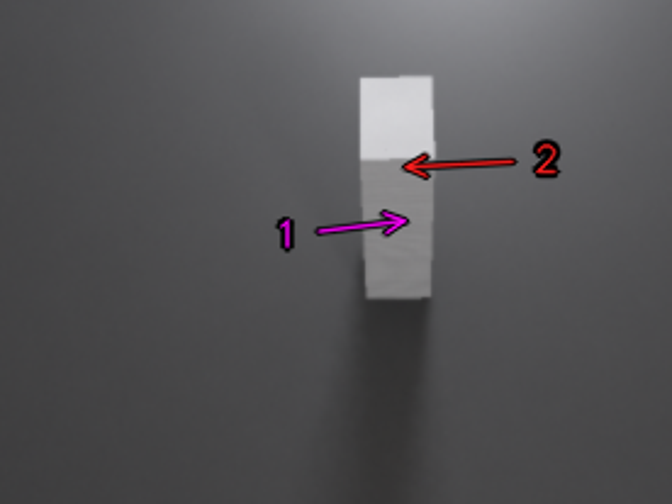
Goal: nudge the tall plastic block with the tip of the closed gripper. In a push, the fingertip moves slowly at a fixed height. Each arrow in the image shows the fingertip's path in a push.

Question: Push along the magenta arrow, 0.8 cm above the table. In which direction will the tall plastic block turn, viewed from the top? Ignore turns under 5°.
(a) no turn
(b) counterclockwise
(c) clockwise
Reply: c
